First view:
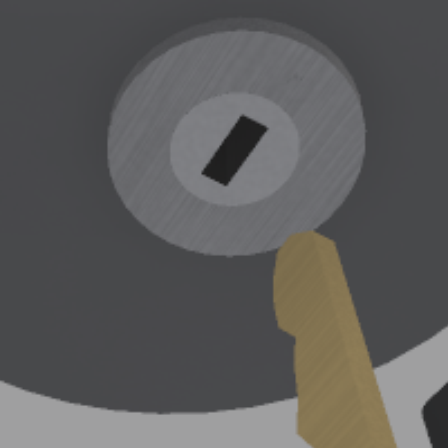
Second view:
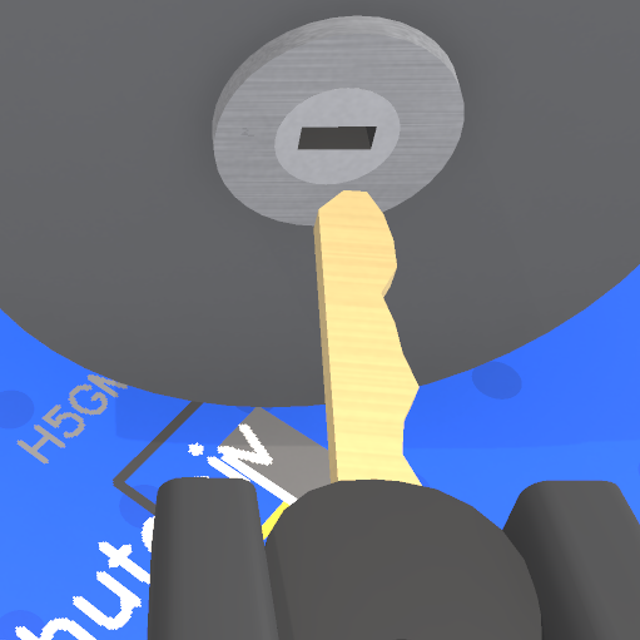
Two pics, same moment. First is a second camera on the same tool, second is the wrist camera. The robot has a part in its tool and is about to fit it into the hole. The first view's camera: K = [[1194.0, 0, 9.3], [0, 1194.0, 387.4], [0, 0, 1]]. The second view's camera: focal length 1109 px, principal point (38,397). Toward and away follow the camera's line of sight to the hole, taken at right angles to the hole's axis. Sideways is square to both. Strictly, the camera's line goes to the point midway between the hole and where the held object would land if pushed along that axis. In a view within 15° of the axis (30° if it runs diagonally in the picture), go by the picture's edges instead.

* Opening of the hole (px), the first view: (234,151)
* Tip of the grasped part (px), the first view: (294,248)
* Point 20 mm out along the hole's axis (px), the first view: (237,262)
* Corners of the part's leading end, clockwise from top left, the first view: (291,234), (312,245), (298,262), (277,251)
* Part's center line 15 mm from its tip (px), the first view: (318,342)
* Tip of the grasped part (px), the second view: (352,200)
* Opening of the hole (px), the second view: (336,138)
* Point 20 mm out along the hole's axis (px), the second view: (363,274)
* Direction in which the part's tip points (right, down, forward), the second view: [0.11, -0.77, 0.63]
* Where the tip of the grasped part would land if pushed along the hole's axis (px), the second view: (332,97)
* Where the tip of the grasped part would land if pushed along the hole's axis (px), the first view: (286,163)

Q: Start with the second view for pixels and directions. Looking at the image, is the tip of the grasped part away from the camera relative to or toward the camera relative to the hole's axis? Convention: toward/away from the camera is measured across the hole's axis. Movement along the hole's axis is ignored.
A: Toward

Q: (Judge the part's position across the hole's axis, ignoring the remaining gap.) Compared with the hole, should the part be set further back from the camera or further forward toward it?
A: Further back

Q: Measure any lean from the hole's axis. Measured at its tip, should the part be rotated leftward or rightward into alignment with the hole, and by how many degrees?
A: Leftward, 3°

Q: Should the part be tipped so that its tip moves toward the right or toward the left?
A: Its tip should move toward the left.

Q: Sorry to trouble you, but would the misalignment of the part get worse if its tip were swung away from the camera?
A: Yes

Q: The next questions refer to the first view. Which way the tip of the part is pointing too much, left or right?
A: It points too much to the left.
